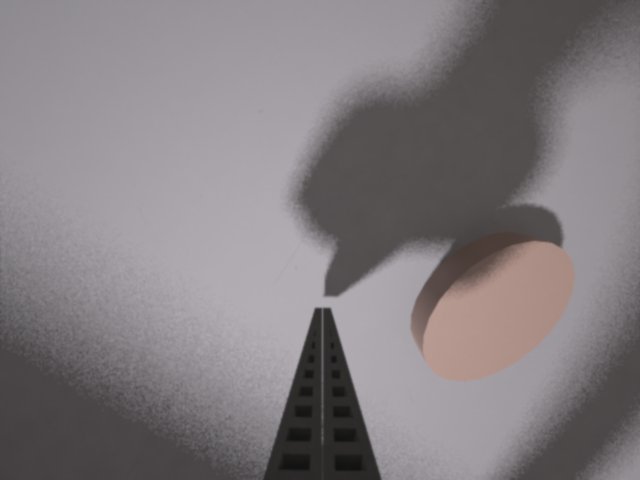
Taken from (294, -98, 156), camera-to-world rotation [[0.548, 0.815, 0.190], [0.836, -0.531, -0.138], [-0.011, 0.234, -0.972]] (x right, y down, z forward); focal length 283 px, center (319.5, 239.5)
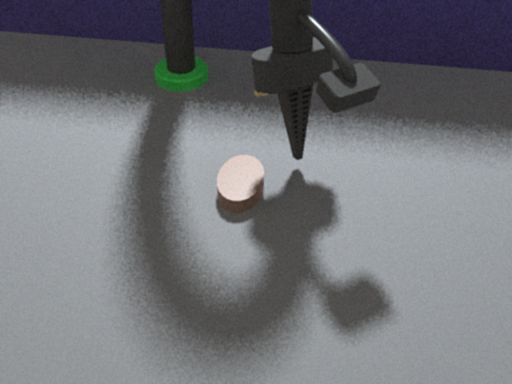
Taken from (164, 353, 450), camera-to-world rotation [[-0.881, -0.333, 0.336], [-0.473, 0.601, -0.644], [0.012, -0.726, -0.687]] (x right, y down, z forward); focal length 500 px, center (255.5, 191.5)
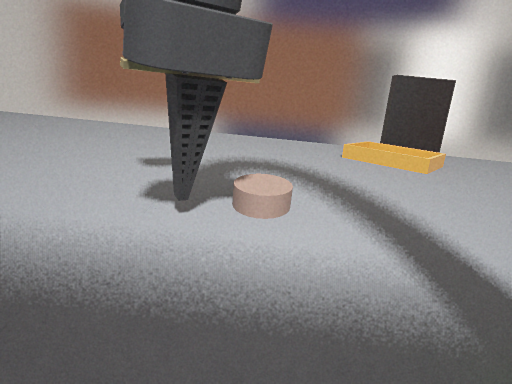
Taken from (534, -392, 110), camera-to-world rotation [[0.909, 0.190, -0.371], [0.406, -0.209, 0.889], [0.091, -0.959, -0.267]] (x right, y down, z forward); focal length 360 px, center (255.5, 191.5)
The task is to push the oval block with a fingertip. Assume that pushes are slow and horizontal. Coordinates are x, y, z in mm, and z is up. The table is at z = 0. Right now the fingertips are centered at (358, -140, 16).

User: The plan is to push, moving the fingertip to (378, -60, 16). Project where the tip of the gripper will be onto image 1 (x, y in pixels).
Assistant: (473, 269)

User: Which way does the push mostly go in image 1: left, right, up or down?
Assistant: right

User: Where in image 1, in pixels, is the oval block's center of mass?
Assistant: (484, 305)

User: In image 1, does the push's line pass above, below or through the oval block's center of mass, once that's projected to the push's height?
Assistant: Above it

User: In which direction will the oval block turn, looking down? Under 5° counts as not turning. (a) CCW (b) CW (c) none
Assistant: b

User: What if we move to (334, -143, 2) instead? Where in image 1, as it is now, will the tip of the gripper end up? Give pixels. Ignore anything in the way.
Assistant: (295, 274)
